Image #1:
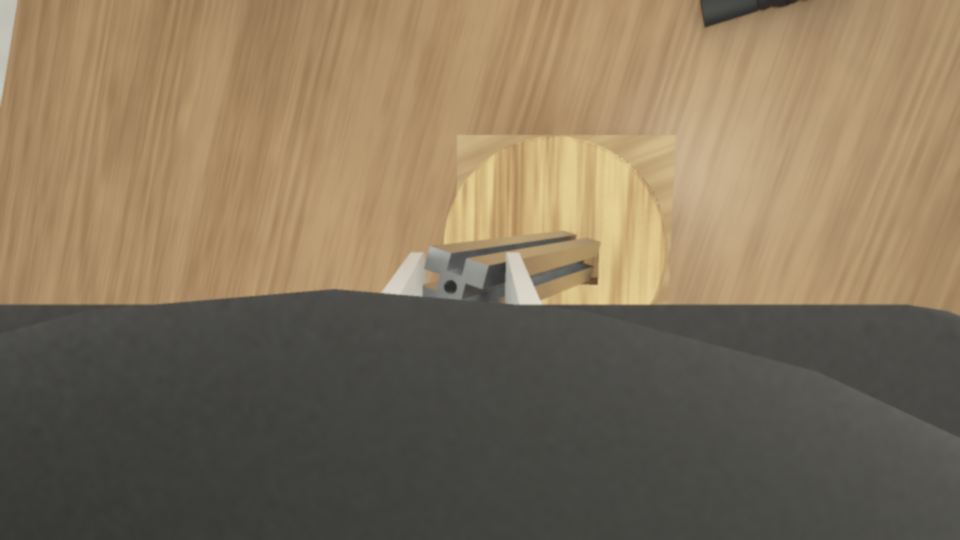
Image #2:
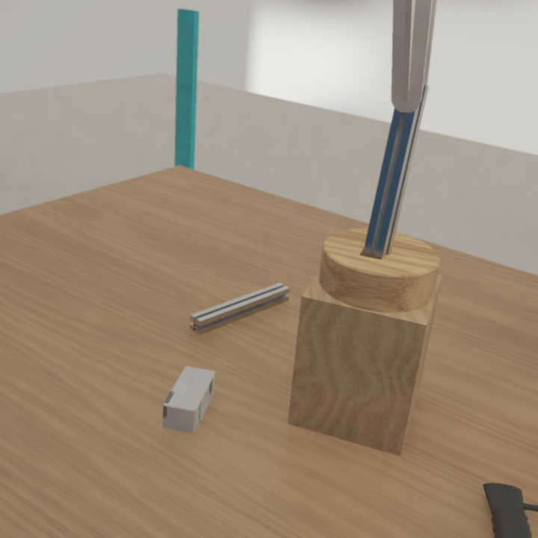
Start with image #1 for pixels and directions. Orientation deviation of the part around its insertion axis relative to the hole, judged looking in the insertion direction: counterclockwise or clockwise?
clockwise
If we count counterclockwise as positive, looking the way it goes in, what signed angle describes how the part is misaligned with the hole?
-14°
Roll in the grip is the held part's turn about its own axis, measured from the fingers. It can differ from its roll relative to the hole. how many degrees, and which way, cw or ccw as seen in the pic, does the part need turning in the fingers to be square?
16° ccw
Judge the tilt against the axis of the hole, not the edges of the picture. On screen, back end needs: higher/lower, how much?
Lower, 2°
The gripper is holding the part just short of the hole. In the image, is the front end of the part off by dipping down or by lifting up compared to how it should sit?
down
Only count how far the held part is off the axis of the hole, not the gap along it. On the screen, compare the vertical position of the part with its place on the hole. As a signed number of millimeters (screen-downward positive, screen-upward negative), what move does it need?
+3.2 mm
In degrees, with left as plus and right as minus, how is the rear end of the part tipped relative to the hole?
+9°
